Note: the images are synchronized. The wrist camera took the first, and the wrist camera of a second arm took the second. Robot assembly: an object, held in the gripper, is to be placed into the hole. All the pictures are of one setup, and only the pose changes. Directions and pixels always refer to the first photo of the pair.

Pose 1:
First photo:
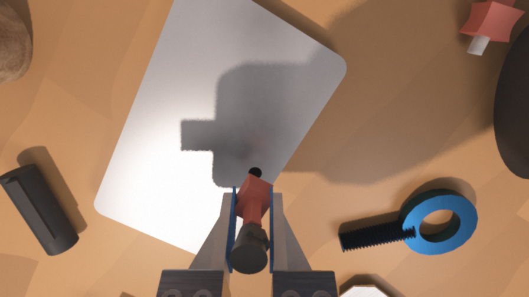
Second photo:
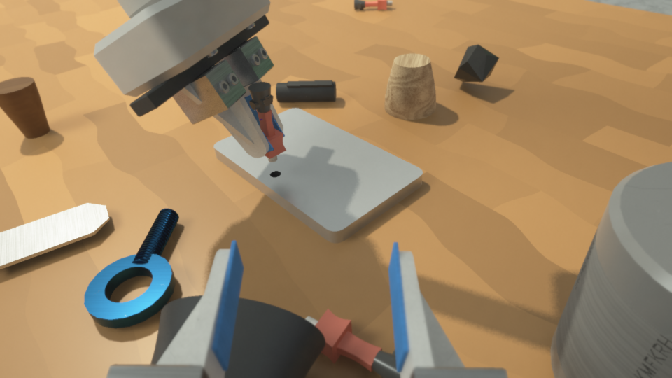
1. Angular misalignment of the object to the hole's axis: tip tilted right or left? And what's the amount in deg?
0°
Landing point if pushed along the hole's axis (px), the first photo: (255, 173)
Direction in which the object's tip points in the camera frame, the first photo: [0.00, -0.39, 0.92]

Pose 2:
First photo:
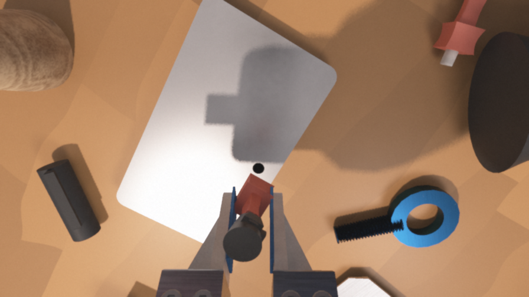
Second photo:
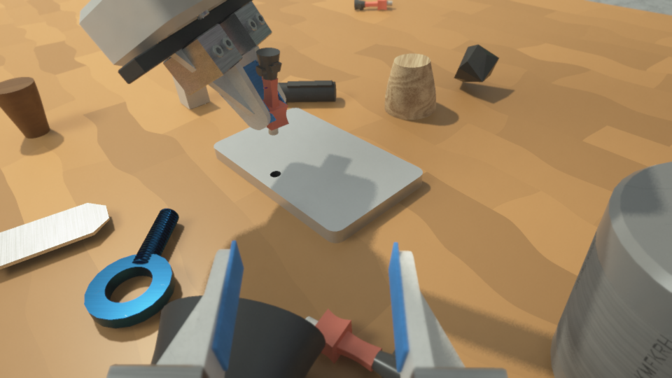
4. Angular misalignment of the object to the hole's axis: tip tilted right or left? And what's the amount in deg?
Right, 2°
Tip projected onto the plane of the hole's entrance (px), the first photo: (258, 162)
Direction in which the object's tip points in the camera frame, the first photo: [0.05, -0.25, 0.97]

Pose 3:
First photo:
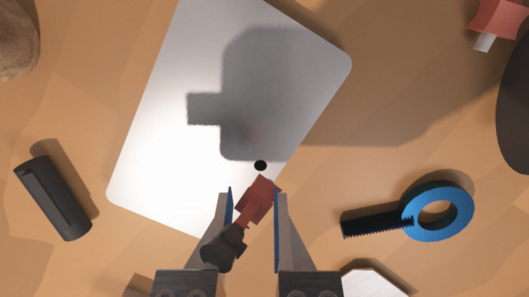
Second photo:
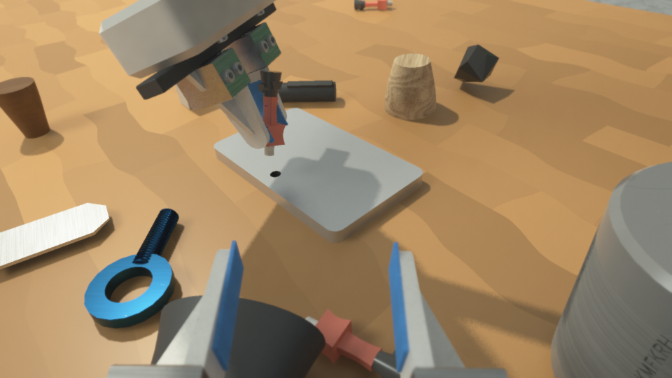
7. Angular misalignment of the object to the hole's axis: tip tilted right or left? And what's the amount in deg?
Right, 21°
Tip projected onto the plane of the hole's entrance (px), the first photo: (268, 164)
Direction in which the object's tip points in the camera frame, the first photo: [0.37, -0.42, 0.83]

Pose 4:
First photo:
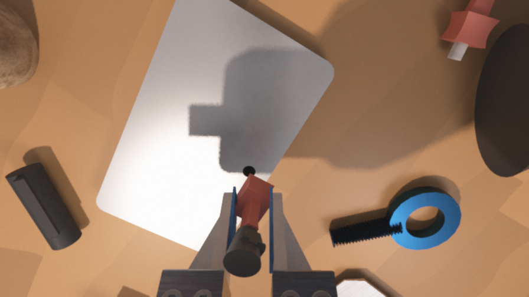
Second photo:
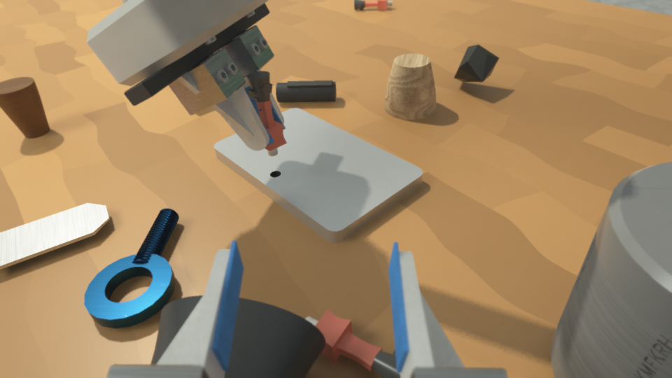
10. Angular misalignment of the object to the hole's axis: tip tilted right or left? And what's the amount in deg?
Right, 3°
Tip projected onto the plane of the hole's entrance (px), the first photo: (257, 165)
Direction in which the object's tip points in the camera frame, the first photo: [0.06, -0.43, 0.90]

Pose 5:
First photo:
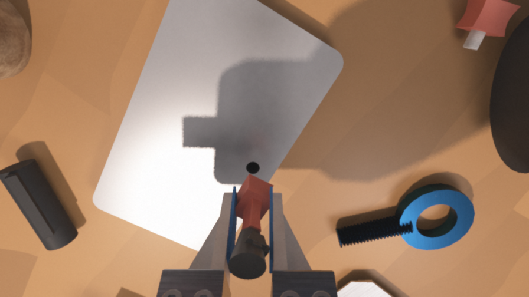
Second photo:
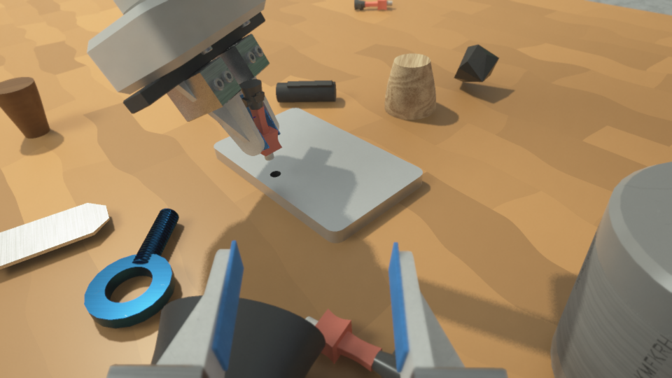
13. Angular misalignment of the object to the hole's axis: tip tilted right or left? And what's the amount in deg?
0°
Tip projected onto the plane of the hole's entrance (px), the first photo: (255, 170)
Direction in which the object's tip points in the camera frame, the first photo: [0.01, -0.46, 0.89]

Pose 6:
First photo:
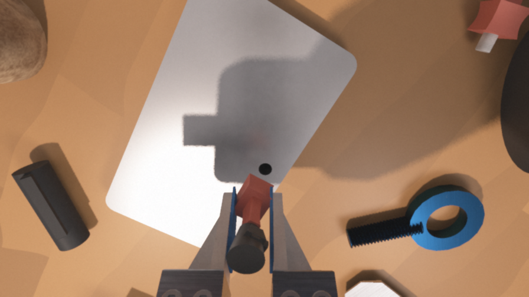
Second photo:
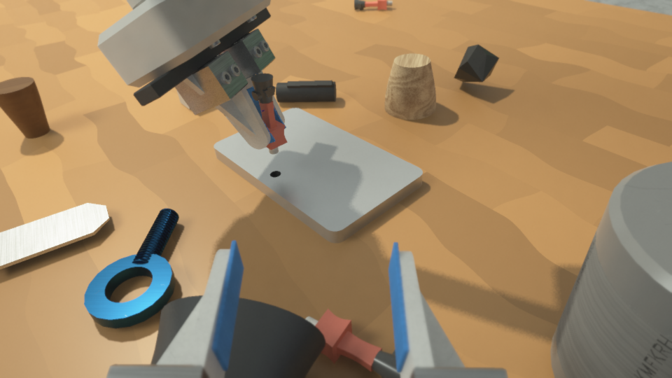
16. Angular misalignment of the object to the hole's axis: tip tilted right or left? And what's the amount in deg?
Right, 1°
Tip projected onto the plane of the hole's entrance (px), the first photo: (256, 170)
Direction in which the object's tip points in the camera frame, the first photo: [0.03, -0.39, 0.92]
